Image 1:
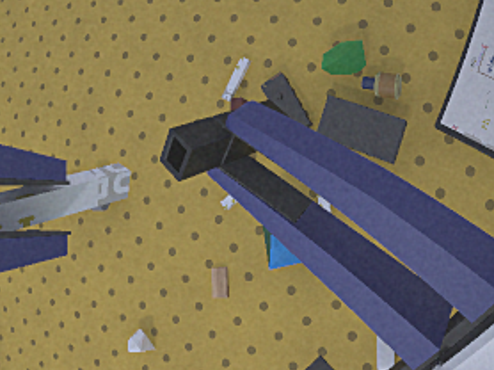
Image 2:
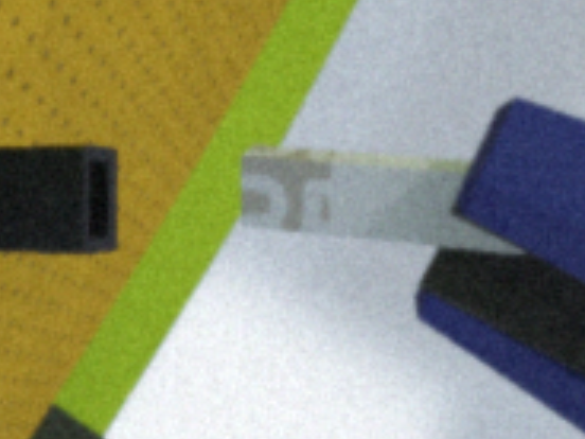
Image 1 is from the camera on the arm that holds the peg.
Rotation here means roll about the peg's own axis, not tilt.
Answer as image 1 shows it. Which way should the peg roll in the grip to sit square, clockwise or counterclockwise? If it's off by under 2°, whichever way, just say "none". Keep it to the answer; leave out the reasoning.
counterclockwise
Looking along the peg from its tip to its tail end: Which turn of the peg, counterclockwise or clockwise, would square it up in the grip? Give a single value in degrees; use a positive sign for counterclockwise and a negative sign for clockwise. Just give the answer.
-29
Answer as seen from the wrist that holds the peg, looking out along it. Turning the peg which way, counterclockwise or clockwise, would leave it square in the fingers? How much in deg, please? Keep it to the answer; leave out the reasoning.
29° counterclockwise
